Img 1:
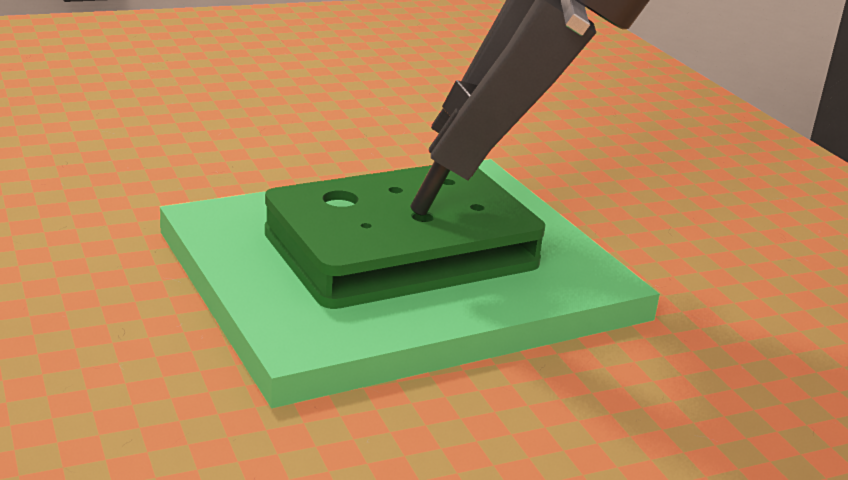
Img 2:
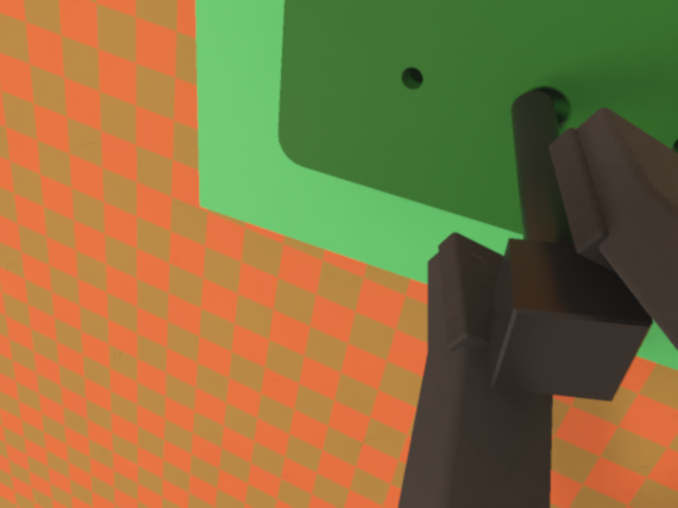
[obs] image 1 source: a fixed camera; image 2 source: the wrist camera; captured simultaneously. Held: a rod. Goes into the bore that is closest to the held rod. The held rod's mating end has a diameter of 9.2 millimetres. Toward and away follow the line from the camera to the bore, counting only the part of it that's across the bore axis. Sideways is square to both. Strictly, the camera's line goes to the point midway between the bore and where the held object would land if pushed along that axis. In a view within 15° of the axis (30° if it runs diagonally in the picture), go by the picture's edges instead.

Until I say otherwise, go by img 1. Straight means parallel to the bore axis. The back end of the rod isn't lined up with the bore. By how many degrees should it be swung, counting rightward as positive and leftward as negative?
-21°
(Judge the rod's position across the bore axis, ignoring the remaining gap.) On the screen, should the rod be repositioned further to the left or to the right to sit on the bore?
It should be repositioned further to the right.
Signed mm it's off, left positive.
2.9 mm
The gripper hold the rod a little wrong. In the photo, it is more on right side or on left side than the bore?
Left side
